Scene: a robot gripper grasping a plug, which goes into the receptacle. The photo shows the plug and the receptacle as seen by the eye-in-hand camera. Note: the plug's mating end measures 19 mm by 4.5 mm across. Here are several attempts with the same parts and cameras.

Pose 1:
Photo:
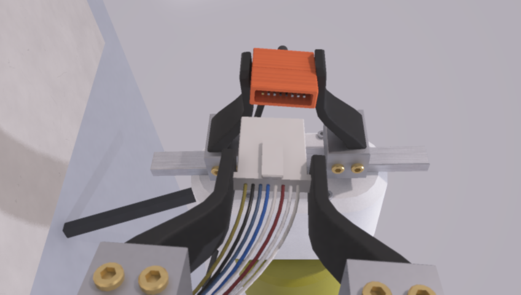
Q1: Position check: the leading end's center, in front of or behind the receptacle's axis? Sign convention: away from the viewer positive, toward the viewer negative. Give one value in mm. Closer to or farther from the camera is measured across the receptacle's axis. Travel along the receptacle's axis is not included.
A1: -1.8

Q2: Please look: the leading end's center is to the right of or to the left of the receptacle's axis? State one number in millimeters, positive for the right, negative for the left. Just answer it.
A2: -3.7

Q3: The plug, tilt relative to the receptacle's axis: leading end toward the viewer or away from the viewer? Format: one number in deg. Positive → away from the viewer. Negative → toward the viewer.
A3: 0

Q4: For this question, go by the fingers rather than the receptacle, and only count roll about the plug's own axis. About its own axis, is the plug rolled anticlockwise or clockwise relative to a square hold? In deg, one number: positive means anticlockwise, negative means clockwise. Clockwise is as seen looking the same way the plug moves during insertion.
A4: 0

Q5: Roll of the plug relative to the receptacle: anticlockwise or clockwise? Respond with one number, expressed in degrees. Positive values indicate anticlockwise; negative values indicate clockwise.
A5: 2

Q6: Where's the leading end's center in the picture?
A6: (272, 122)

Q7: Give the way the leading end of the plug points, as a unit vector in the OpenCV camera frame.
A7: [0.01, -0.70, 0.72]

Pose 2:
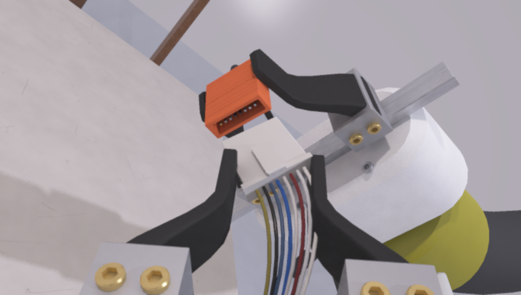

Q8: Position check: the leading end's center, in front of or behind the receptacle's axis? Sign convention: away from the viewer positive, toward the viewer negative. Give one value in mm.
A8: -2.4

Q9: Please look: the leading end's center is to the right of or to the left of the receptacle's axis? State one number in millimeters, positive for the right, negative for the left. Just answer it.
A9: 3.8

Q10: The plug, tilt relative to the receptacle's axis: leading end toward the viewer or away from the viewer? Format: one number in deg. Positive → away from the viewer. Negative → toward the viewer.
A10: 10

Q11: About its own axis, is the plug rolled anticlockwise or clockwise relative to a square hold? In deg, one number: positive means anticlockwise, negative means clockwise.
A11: 20

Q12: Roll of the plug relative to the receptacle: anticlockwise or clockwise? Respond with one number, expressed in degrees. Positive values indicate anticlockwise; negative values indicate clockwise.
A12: -18

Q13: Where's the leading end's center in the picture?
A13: (250, 134)

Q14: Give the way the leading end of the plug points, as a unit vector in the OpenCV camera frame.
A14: [-0.34, -0.49, 0.80]

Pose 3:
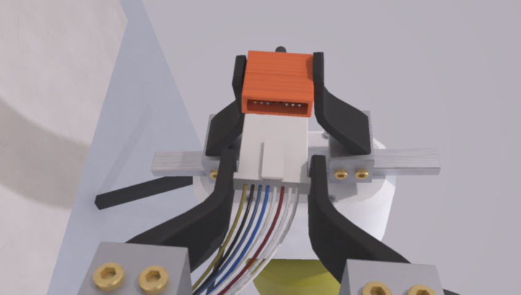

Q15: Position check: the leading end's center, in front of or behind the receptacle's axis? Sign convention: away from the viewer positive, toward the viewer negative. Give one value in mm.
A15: 0.0

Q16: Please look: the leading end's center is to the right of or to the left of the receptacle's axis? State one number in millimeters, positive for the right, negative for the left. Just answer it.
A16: 0.0

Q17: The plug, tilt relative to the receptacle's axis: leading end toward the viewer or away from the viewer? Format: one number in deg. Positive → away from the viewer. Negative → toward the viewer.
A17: 0

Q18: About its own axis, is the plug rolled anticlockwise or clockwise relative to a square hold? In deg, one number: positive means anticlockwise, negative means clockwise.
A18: 0

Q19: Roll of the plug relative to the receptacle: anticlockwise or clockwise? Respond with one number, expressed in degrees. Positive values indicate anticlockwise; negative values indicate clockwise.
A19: 0

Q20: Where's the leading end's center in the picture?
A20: (276, 120)

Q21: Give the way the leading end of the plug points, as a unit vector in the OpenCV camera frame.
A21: [0.06, -0.74, 0.67]
